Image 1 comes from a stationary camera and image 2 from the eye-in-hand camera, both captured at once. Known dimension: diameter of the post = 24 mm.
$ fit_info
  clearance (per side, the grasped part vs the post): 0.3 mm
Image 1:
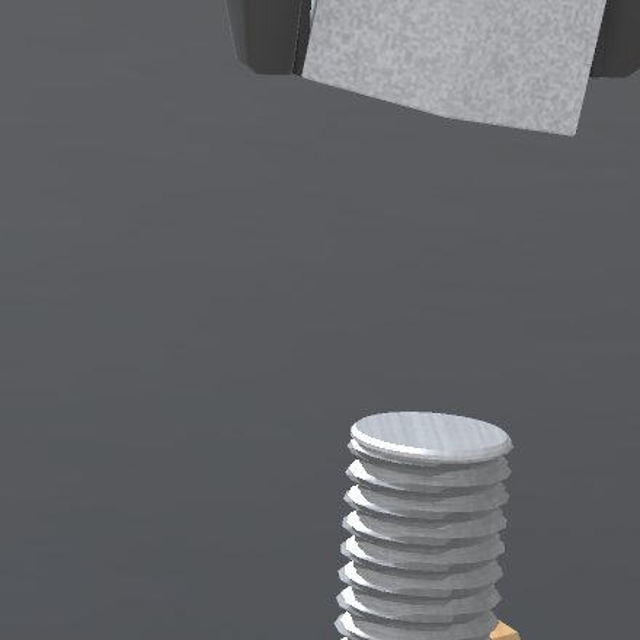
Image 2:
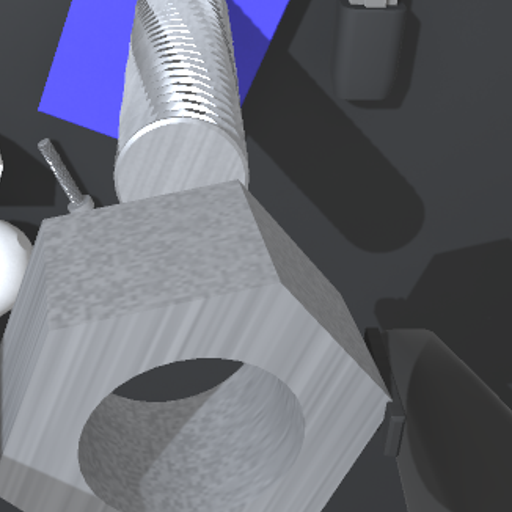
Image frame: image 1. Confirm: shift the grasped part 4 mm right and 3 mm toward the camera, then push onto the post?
Not yet. Swing the grasped part's rear end 8° left and 3° toward the camera, pivoting on its leading end. Then make that move, and slide it straight on.
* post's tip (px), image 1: (431, 430)
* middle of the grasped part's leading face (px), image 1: (431, 97)
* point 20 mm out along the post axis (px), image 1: (442, 293)
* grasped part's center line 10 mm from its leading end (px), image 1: (447, 27)
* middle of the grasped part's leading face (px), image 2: (167, 329)
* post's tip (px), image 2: (181, 182)
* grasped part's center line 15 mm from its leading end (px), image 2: (185, 411)
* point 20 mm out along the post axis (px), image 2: (181, 243)
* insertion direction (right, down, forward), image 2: [0.00, -0.59, 0.81]
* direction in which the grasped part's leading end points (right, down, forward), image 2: [-0.15, -0.61, 0.78]
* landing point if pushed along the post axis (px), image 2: (170, 160)
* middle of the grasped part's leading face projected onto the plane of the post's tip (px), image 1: (407, 424)
